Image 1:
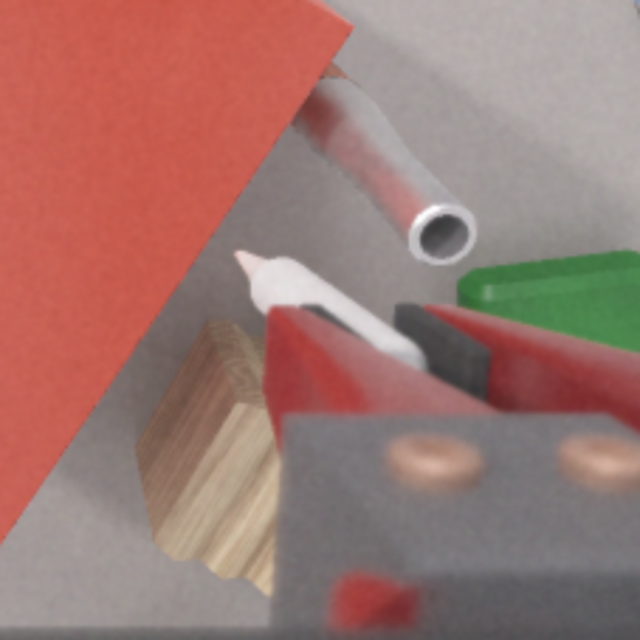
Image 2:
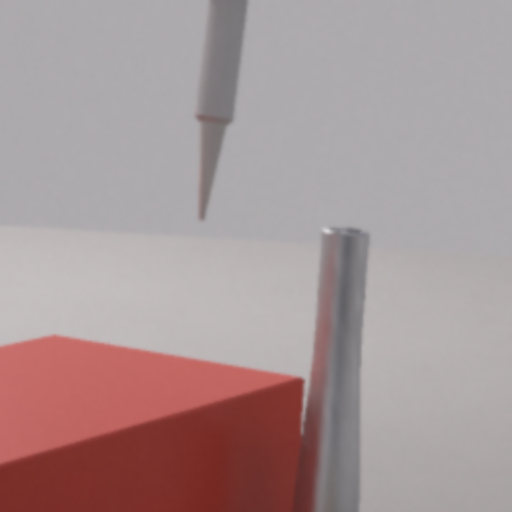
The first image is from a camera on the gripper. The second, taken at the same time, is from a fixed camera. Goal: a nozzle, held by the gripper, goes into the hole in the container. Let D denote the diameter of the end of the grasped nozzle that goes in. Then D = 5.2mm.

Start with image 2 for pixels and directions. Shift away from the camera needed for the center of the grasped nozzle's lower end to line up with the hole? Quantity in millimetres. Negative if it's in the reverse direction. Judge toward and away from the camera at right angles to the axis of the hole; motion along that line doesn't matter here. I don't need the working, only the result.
+3

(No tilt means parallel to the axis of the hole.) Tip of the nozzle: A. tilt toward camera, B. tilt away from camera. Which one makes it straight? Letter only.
B

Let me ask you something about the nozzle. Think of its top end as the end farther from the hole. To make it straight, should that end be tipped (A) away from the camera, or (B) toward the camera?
B
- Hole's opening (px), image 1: (444, 236)
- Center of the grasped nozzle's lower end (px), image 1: (239, 254)
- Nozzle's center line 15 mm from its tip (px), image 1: (270, 279)
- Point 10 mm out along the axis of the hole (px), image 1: (470, 265)
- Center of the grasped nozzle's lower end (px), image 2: (201, 220)
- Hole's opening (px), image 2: (345, 229)
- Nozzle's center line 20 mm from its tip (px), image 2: (214, 115)
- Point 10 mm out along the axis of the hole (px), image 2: (349, 177)
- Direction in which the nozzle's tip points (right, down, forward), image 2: [-0.13, 0.99, 0.05]
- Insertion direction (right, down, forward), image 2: [-0.08, 0.97, 0.24]
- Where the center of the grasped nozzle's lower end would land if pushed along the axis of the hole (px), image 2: (201, 221)
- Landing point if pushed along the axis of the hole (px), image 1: (239, 253)

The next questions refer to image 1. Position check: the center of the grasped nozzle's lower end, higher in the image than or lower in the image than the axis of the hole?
Lower

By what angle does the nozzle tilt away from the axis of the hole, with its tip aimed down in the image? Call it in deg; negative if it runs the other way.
+11
